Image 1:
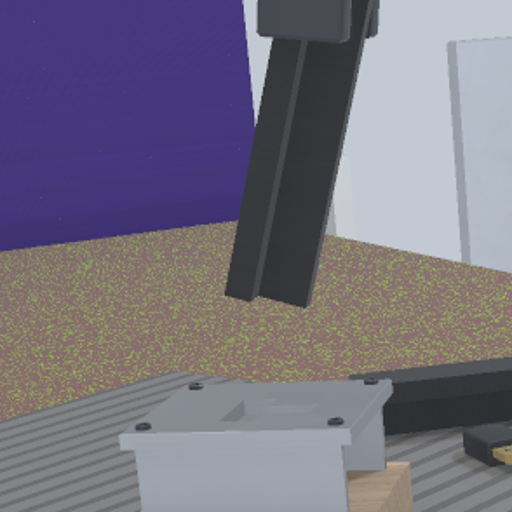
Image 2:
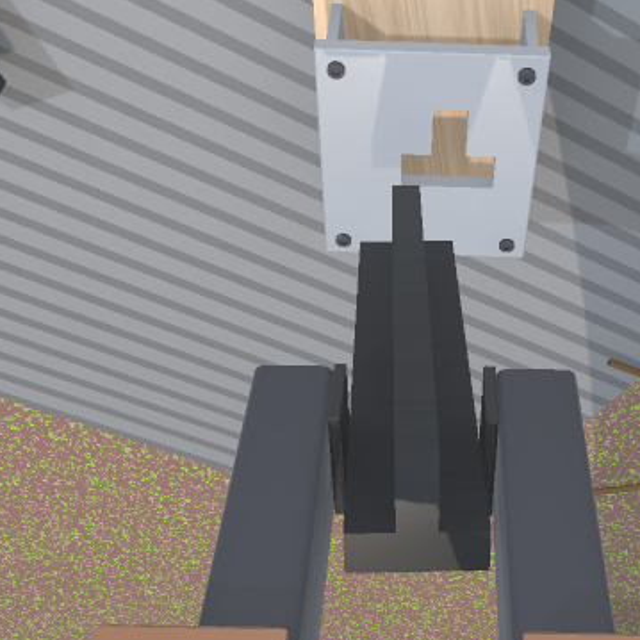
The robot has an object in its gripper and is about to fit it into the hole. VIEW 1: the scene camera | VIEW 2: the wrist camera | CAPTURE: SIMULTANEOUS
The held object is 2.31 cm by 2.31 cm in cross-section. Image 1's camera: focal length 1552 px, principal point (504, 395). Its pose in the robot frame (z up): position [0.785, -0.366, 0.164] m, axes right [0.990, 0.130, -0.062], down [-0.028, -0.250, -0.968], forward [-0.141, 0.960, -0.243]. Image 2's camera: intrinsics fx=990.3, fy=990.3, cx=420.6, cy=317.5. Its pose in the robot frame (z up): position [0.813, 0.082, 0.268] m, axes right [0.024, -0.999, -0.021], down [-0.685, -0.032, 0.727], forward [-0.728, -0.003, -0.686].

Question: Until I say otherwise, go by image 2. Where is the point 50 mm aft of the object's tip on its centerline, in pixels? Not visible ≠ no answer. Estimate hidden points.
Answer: (410, 328)

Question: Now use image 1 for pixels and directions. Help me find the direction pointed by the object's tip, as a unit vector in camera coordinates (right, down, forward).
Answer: [-0.23, 0.92, 0.31]

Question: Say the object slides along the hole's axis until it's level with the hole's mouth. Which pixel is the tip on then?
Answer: (281, 400)

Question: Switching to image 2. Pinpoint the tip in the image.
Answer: (406, 228)

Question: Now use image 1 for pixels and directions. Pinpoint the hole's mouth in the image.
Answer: (272, 409)

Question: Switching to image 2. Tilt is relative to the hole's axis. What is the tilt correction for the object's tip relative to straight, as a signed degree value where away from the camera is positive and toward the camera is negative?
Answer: -18°

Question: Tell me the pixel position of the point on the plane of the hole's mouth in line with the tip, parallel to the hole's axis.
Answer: (410, 148)

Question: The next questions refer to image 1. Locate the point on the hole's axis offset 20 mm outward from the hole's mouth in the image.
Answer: (265, 344)

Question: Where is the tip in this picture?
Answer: (271, 296)

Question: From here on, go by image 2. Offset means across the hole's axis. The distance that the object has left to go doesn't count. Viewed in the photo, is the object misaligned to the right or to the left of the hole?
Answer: Left

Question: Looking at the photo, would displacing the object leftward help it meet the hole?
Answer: No

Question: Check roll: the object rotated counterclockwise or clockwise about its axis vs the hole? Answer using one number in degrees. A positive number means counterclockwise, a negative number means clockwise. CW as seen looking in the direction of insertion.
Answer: 1

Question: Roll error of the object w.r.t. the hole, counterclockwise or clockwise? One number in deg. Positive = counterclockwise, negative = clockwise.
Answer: 1

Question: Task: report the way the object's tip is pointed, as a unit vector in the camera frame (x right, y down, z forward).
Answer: [-0.03, -0.49, 0.87]

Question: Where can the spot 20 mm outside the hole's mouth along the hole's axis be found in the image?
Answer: (448, 197)

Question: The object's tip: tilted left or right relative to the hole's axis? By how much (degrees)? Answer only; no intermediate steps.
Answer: left, 3°

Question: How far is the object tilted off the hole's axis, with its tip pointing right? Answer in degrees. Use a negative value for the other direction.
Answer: -3

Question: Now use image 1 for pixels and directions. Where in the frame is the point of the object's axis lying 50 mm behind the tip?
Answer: (303, 136)

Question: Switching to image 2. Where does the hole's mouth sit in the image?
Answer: (448, 149)
